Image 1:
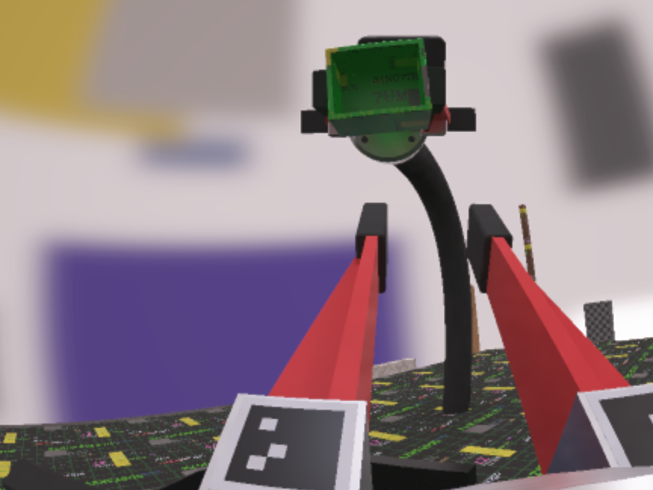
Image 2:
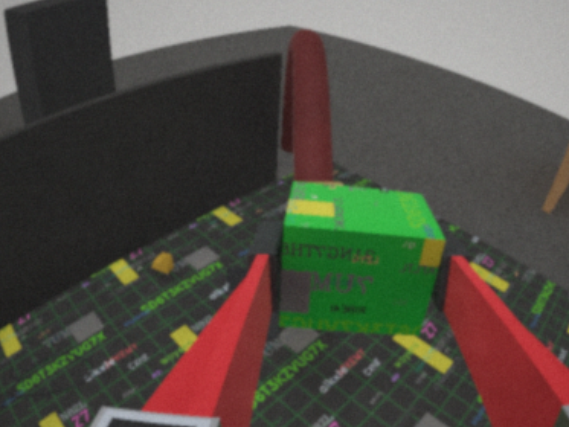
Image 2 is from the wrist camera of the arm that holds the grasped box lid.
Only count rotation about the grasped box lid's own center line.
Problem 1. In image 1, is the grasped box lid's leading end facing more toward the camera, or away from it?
toward
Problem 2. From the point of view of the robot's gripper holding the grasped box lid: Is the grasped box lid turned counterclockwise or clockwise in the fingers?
clockwise
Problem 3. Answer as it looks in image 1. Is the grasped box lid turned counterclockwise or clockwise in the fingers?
counterclockwise
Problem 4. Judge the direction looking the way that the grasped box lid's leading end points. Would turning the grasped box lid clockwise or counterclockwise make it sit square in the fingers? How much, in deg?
counterclockwise, 5°
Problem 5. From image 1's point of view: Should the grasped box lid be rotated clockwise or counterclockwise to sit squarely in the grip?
clockwise
